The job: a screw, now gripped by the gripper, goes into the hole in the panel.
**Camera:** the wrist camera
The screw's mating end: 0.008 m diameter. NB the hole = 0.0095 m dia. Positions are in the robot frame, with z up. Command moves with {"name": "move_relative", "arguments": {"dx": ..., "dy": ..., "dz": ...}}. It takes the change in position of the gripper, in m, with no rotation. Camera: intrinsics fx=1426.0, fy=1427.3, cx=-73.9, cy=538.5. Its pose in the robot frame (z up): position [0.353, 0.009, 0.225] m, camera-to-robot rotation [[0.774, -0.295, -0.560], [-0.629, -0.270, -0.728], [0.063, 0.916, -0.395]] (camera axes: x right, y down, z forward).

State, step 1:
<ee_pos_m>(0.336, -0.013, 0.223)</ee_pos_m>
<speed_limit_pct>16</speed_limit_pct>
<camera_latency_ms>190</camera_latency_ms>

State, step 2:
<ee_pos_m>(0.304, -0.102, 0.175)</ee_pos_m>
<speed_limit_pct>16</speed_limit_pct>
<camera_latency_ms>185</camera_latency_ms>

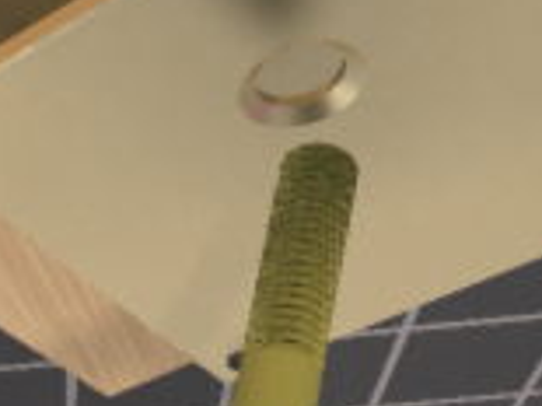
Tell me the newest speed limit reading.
16%

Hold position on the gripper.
{"name": "move_relative", "arguments": {"dx": 0.000, "dy": 0.000, "dz": 0.000}}

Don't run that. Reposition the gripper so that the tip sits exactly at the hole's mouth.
{"name": "move_relative", "arguments": {"dx": 0.000, "dy": 0.000, "dz": -0.010}}

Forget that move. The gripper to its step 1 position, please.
{"name": "move_relative", "arguments": {"dx": 0.032, "dy": 0.089, "dz": 0.048}}
